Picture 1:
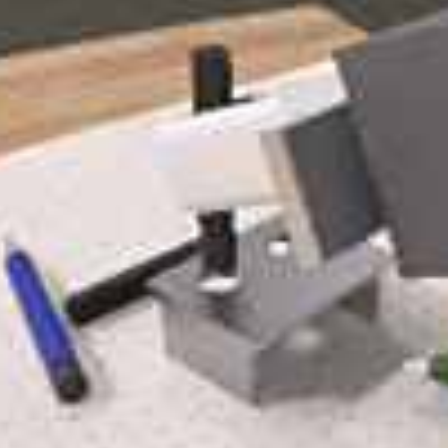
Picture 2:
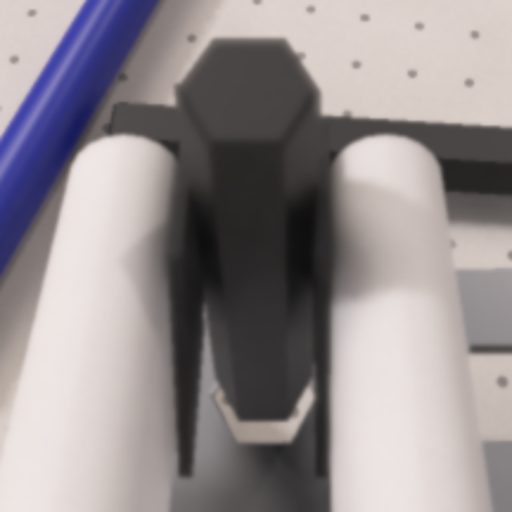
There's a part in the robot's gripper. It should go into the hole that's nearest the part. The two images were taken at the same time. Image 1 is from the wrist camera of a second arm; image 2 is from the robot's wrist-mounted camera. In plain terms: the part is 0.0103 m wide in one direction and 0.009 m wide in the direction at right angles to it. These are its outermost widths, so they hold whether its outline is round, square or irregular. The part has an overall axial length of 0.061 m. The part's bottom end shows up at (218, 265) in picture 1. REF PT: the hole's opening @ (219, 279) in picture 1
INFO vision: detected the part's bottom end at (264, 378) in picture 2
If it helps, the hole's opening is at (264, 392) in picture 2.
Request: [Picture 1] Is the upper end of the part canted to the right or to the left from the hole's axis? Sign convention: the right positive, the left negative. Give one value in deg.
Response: 0
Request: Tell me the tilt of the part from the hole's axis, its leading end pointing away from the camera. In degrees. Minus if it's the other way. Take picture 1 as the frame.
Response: 0
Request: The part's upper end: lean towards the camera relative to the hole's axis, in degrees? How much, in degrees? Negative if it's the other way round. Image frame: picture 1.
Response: 0
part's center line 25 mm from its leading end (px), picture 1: (215, 182)
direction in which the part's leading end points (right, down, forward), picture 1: [0.03, 0.82, 0.57]
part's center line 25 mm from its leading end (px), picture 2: (258, 286)
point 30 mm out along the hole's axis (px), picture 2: (256, 284)
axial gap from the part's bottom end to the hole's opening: 0.0043 m
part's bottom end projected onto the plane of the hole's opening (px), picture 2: (264, 392)
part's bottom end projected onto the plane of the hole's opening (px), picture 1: (219, 279)
